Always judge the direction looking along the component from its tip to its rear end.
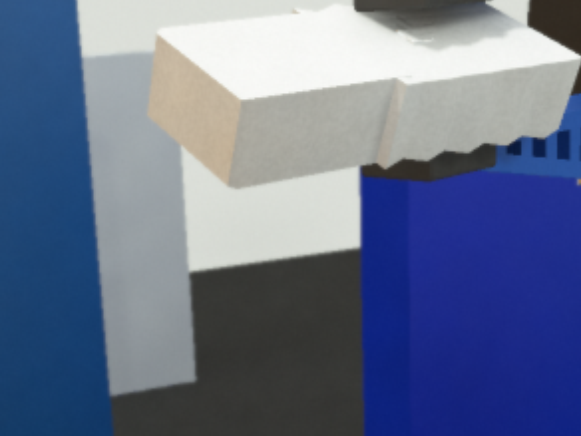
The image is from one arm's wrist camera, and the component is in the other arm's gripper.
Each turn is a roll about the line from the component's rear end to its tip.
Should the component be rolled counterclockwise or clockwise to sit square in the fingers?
counterclockwise

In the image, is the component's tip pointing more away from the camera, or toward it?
toward

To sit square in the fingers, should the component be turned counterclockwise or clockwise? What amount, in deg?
23° counterclockwise
